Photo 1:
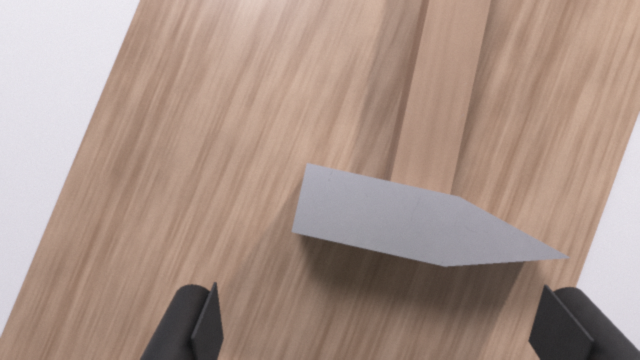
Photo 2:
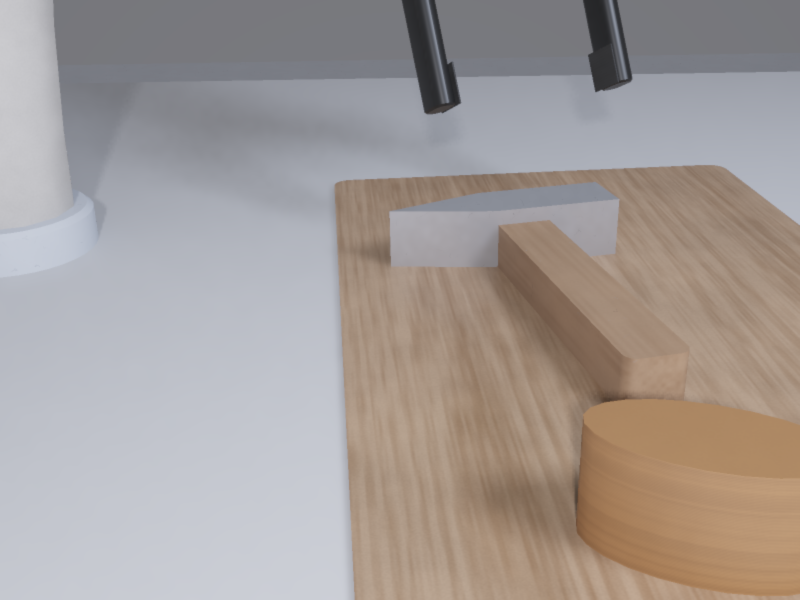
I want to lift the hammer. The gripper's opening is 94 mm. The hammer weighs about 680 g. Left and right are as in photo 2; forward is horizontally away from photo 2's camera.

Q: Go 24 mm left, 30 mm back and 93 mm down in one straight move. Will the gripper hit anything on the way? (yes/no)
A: yes
